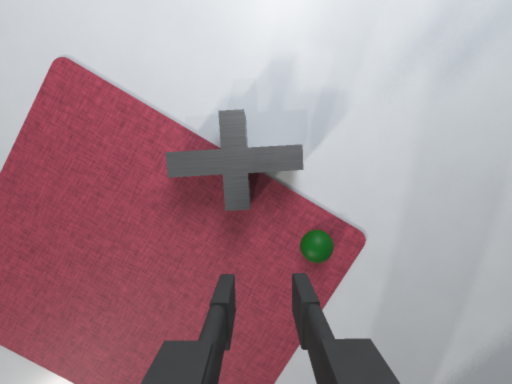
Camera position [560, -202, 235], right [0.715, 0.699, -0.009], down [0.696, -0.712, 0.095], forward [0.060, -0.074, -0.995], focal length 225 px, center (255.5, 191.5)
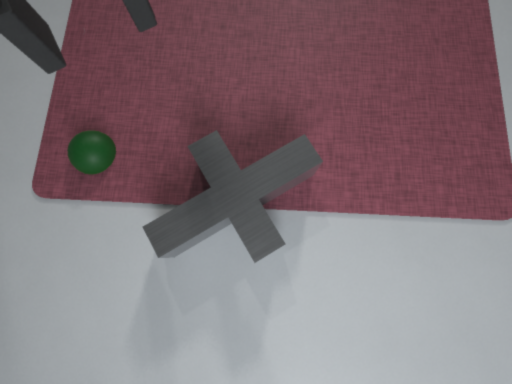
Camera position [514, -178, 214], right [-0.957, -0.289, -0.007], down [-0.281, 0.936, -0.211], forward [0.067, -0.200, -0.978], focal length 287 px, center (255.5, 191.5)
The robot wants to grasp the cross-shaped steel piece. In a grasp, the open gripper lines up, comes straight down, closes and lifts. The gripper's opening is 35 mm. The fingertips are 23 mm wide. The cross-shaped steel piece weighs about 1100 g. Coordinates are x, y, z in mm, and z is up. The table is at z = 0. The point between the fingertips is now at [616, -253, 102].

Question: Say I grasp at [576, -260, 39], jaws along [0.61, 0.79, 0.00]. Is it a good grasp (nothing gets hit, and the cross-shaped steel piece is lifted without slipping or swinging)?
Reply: No
